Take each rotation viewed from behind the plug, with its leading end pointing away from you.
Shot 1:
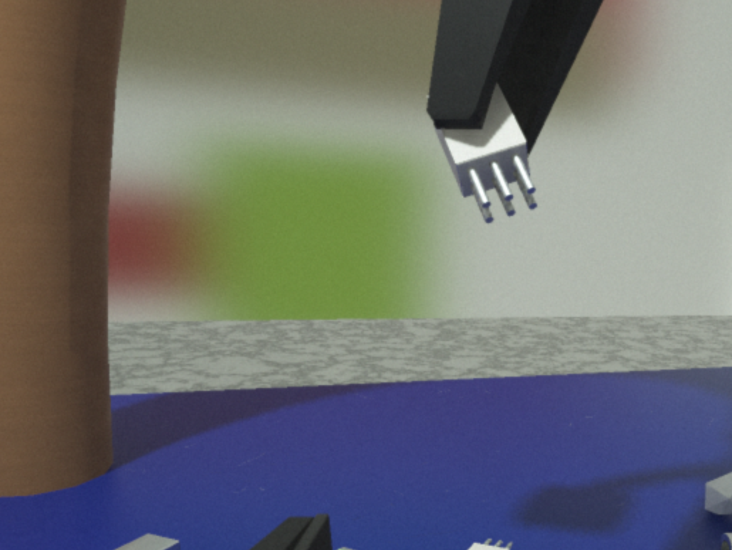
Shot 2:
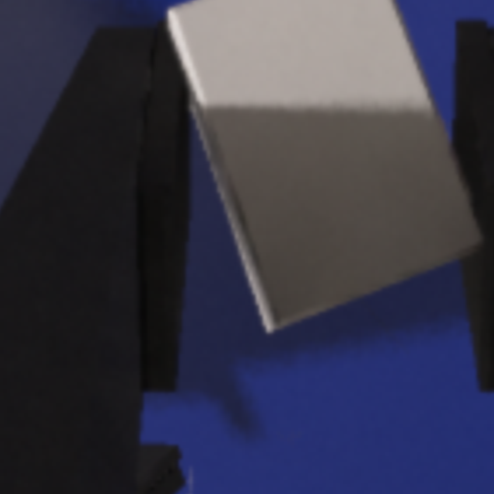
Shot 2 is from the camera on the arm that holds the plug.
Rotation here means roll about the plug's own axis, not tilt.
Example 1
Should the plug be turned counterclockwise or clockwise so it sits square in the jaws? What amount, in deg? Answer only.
clockwise, 20.0°
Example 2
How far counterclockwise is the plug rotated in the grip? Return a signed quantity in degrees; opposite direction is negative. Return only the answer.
20.0
